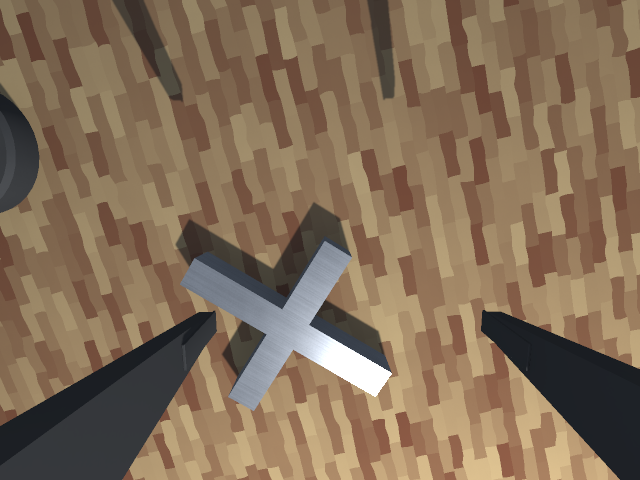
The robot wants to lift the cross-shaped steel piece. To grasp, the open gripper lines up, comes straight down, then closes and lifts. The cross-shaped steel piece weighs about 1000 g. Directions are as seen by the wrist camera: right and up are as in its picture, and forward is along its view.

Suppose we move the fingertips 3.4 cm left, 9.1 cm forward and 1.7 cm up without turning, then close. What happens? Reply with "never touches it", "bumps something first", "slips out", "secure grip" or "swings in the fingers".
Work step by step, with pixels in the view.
Open fingertips: [210, 263] and [365, 263]
Their height above the table: 1.0 cm
Way in: a finger hits the cross-shaped steel piece at [203, 274].
Answer: bumps something first

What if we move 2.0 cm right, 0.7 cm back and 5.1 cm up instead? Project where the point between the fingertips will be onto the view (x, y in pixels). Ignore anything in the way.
[399, 194]

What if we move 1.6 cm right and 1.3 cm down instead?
[387, 353]

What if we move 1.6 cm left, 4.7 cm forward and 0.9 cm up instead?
[311, 283]

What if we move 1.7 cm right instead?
[389, 320]
